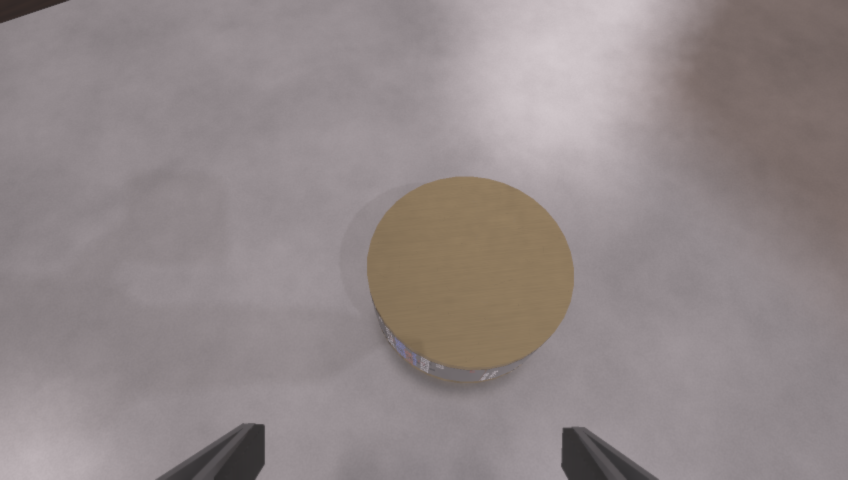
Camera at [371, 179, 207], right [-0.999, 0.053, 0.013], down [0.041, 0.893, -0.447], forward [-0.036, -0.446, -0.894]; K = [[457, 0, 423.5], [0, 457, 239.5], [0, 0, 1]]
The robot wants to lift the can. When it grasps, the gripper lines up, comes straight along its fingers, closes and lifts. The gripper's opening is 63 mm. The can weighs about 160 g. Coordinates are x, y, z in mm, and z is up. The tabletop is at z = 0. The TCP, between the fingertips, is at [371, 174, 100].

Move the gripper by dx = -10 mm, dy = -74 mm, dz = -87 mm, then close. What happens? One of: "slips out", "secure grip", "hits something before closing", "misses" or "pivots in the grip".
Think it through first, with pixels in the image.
Open fingertips: [360, 273] and [498, 275]
Their height above the table: 13 mm
Way in: a finger hits the can at [518, 295].
Answer: hits something before closing

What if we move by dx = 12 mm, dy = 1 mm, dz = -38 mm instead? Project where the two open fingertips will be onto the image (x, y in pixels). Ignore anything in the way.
[262, 456] and [483, 459]

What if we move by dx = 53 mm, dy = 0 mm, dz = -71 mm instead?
[170, 462] and [352, 464]

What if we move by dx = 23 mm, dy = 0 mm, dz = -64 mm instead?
[252, 456] and [439, 458]

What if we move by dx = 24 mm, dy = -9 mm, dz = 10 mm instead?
[134, 399] and [448, 403]
